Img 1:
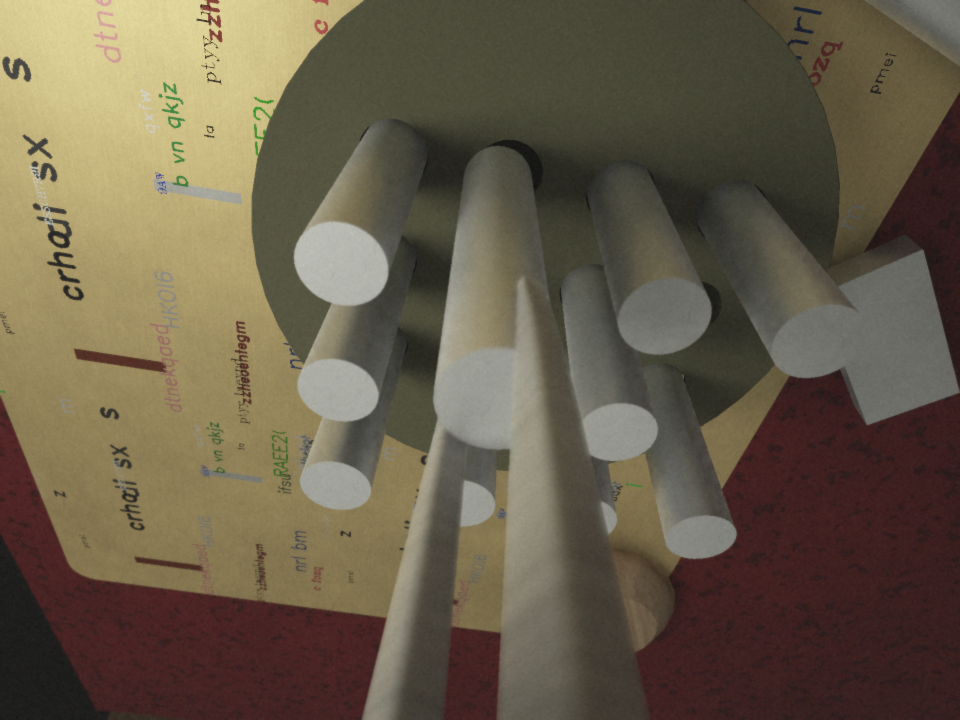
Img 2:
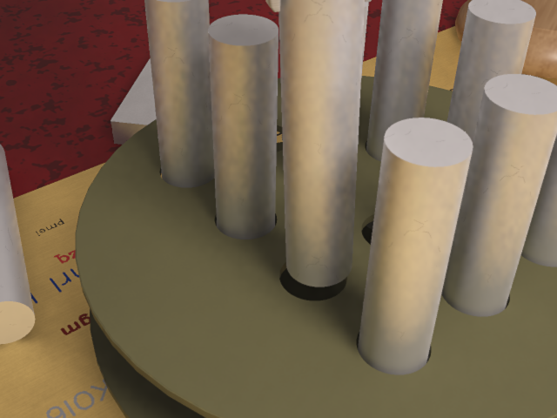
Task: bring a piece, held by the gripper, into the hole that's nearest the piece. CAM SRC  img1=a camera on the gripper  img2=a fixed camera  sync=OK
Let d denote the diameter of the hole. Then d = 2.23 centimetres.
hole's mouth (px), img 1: [508, 174]
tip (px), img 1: [497, 180]
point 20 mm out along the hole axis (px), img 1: [507, 199]
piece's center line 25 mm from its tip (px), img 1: [497, 210]
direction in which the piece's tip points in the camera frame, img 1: [0.02, -0.57, 0.82]
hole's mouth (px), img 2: [313, 276]
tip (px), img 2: [319, 263]
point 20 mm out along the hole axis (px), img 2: [316, 230]
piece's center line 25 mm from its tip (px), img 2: [319, 202]
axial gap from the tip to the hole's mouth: 9.0 mm
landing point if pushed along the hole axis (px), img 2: [317, 283]
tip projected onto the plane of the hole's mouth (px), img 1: [498, 170]
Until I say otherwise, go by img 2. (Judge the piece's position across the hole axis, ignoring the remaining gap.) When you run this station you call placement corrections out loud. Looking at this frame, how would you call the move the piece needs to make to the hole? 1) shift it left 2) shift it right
1
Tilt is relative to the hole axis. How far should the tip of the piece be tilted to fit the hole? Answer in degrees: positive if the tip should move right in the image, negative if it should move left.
-3°
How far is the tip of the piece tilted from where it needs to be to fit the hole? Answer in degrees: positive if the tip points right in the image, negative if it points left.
+3°
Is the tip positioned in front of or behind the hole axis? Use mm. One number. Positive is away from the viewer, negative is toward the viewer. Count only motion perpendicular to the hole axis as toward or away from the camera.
-3.1
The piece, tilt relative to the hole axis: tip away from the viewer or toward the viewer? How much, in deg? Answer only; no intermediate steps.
1° away
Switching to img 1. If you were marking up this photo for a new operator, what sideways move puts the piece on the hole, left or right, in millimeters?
Right, 3.2 mm
